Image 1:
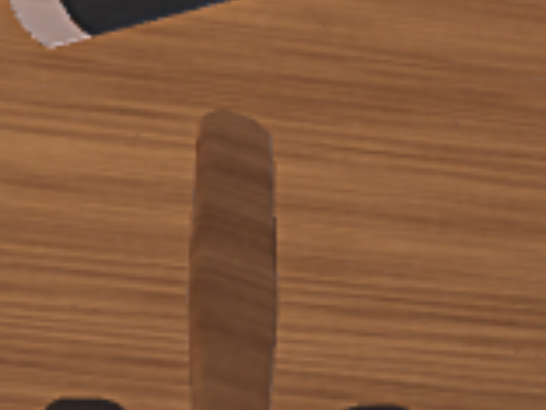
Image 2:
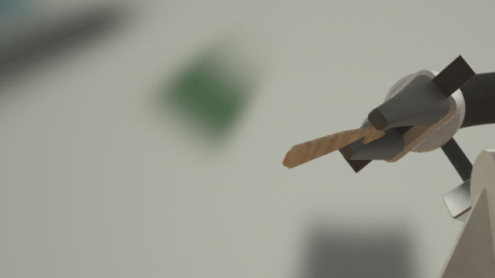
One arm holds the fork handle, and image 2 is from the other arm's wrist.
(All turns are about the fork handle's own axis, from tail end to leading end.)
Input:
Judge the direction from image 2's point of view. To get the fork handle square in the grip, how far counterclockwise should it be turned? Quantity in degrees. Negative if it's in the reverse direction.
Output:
-18.5
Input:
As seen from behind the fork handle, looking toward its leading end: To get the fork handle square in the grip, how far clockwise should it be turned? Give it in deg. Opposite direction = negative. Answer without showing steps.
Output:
-18.5
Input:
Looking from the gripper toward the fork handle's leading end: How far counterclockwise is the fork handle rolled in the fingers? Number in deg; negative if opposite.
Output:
-18.5
